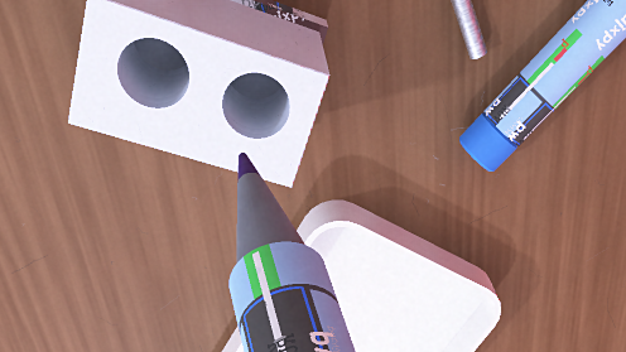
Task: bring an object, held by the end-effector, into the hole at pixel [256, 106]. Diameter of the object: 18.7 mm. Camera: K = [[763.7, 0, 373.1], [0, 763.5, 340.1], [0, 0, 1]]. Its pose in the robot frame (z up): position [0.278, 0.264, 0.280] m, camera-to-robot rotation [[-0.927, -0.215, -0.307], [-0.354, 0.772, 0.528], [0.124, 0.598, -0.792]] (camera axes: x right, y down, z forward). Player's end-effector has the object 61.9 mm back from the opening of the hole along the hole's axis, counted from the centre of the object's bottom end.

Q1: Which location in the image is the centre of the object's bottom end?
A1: (242, 156)
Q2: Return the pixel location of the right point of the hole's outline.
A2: (290, 108)
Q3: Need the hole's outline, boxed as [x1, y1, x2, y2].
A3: [222, 72, 289, 138]
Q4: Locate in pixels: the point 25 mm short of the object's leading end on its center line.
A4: (263, 228)
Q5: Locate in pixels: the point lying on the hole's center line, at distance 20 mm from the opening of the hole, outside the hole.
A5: (256, 132)
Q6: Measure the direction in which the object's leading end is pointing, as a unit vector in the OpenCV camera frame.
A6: [-0.28, -0.74, 0.62]
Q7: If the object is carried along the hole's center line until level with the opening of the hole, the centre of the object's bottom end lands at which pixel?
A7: (245, 68)
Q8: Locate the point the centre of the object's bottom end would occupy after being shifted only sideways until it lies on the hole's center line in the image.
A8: (256, 201)
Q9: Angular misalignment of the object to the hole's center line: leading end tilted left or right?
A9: left
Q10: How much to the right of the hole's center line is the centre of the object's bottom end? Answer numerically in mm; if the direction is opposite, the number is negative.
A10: -3
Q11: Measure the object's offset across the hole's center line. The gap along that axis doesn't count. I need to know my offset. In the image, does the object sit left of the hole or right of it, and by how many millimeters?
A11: Left of it, 3 mm
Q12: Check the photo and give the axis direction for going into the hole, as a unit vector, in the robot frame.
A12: [0.00, 0.00, -1.00]
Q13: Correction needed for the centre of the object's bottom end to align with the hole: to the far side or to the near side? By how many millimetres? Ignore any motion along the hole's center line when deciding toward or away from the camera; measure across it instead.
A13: 11 mm to the far side
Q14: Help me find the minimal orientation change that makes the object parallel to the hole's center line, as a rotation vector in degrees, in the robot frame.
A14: [9, 13, 0]
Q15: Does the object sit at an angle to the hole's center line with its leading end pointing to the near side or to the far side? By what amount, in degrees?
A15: 12° to the near side
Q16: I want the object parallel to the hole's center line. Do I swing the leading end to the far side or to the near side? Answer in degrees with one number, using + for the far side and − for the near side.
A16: 12
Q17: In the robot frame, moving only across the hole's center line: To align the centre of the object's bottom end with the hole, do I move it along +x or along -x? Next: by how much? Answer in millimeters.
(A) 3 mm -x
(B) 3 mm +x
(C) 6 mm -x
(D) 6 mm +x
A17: C
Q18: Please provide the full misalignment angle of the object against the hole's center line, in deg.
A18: 16
